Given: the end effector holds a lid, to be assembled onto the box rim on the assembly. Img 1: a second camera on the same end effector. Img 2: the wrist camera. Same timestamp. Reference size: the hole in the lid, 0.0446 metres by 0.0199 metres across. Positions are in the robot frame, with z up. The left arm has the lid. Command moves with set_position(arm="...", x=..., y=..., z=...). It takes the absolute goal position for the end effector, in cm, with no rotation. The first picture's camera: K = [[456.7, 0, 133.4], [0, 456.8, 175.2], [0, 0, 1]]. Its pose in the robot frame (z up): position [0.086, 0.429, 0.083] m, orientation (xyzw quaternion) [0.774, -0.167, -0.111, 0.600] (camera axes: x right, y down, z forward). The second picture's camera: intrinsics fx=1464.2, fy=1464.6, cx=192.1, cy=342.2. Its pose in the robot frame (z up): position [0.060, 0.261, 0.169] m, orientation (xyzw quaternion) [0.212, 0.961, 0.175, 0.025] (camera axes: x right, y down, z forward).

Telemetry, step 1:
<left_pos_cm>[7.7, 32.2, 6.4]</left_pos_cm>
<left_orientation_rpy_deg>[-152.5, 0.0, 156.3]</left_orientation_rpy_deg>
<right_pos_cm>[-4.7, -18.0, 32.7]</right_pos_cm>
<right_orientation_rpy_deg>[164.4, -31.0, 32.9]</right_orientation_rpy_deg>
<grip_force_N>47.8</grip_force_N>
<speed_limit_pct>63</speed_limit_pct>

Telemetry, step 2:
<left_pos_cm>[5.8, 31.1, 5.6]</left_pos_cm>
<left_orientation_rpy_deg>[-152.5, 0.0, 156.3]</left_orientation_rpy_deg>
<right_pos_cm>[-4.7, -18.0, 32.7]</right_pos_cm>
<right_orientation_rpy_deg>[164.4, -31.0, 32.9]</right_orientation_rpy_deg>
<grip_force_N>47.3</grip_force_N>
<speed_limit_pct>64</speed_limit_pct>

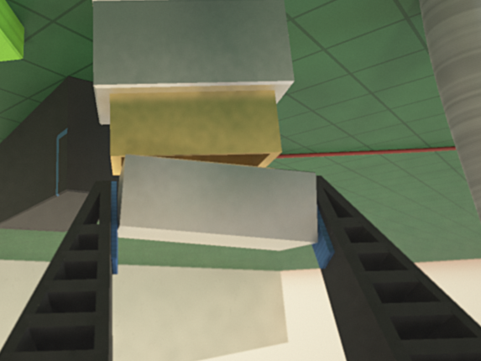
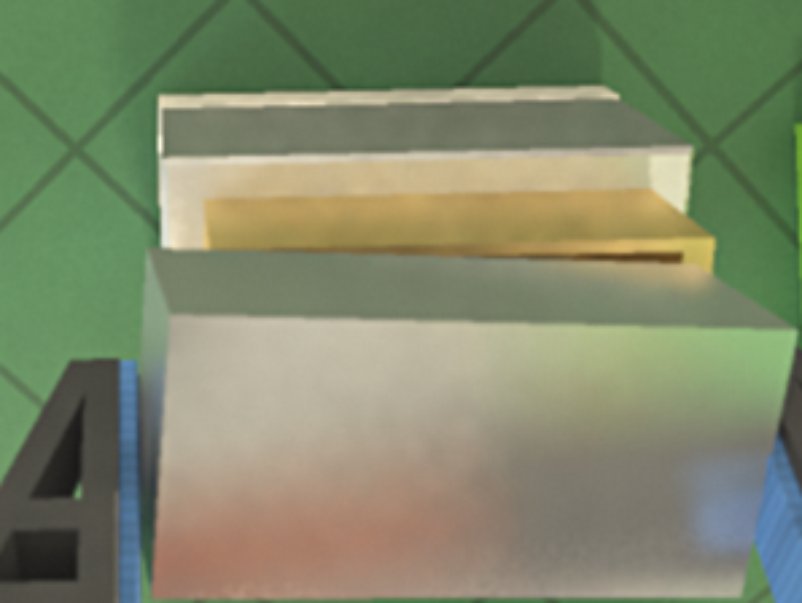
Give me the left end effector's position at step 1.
[7.7, 32.2, 6.4]
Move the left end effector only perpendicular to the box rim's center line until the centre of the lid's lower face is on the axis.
set_position(arm="left", x=5.3, y=31.1, z=5.6)
